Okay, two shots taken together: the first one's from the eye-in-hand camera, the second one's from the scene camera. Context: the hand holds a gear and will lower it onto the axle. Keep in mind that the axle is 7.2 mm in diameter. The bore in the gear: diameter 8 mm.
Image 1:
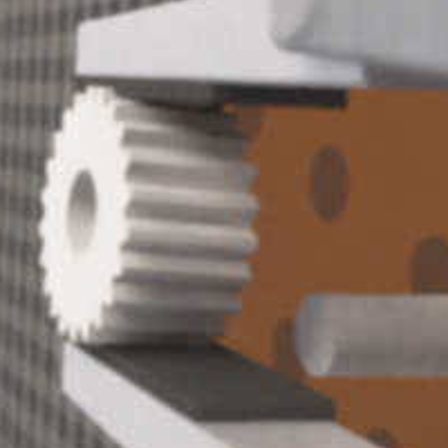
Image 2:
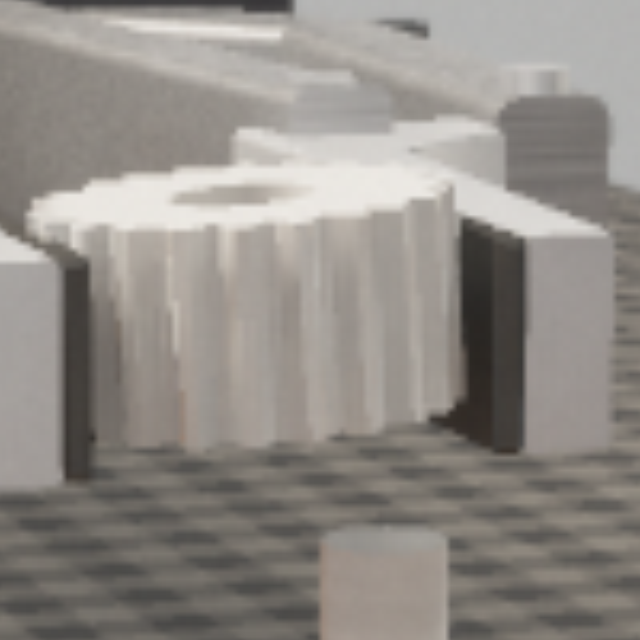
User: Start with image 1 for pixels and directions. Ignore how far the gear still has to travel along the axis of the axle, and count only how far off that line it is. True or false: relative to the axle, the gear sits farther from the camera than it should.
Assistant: True
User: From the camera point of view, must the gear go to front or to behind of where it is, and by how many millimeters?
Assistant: To front, 3.6 mm
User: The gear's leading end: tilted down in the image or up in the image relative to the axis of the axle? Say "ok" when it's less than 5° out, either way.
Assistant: ok
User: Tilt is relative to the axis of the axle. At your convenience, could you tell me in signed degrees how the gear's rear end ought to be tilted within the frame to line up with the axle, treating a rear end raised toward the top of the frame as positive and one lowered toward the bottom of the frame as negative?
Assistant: -3.5°
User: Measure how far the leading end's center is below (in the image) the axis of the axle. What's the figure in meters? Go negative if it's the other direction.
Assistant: -0.0099
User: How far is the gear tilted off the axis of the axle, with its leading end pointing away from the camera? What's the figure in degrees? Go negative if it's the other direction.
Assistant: 0.9
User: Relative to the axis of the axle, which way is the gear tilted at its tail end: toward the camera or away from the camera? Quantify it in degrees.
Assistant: 0.9° toward
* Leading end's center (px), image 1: (199, 223)
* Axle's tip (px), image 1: (314, 335)
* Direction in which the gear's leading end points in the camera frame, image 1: [0.97, 0.11, 0.21]
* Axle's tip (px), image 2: (384, 539)
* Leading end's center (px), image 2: (255, 404)
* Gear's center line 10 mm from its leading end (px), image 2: (243, 222)
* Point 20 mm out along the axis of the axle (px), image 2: (385, 189)
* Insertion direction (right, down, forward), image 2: [0.00, 0.98, 0.19]
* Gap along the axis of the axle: 0.0093 m
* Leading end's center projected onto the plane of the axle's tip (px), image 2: (256, 570)
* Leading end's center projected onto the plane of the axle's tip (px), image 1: (291, 225)
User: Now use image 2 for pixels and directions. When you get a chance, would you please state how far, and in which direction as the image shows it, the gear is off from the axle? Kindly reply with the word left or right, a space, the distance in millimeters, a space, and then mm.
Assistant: left 7.1 mm
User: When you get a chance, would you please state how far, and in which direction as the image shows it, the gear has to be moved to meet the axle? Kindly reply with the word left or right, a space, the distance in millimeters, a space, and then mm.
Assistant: right 7.1 mm
